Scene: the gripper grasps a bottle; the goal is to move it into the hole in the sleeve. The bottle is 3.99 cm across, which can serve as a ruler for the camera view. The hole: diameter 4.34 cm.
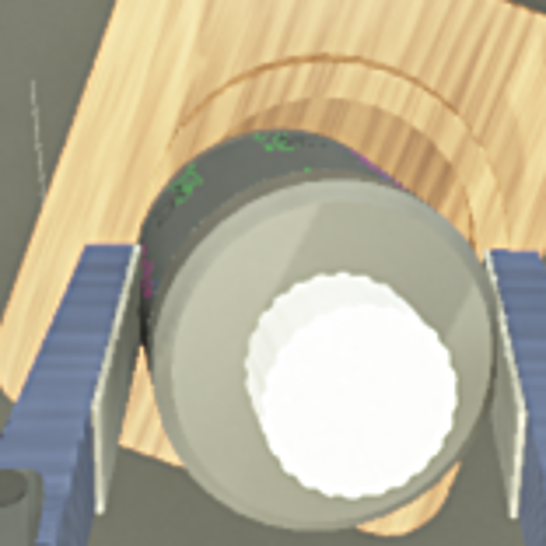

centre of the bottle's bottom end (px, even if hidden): [274, 267]
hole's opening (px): [324, 246]
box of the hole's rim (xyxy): [173, 97, 475, 391]
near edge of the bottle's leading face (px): [279, 140]
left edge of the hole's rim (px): [173, 239]
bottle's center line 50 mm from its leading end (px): [352, 388]
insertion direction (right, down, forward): [-0.01, -0.12, 0.99]
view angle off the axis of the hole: 16 degrees
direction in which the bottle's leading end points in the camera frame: [-0.21, -0.08, 0.98]
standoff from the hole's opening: 5.0 mm
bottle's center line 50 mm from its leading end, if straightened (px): [257, 409]
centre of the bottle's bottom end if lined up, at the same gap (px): [324, 256]
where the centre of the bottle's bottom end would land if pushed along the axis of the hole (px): [275, 256]

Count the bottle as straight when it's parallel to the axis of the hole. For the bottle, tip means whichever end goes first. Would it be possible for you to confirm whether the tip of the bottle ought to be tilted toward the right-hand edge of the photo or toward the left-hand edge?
It ought to be tilted toward the right-hand edge.

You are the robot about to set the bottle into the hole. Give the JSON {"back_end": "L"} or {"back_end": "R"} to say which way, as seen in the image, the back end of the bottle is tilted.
{"back_end": "R"}

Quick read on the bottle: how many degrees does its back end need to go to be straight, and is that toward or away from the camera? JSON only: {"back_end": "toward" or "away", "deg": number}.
{"back_end": "away", "deg": 3}

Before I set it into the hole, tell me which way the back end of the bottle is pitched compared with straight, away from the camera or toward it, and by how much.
Toward the camera by 3°

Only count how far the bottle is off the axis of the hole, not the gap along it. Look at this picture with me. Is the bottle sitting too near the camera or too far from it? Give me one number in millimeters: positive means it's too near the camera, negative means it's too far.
-1.9 mm

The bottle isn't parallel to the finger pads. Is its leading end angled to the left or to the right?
left

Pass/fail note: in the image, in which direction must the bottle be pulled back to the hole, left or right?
Right

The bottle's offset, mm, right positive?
-7.0 mm
